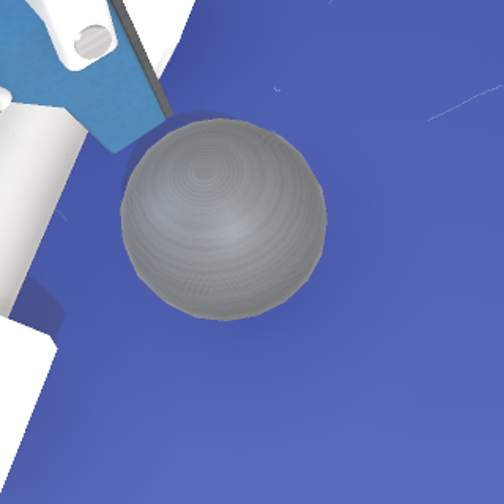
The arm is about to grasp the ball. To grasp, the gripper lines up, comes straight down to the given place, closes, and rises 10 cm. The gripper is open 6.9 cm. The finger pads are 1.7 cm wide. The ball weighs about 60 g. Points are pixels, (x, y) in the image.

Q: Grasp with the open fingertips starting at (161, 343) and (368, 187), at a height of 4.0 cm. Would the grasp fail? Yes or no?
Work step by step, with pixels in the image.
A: Way in: clear.
The fingers overlap it by 1.3 cm from their tips.
They meet a corner or a slope.
That's too steep for friction to hold.
Answer: Yes
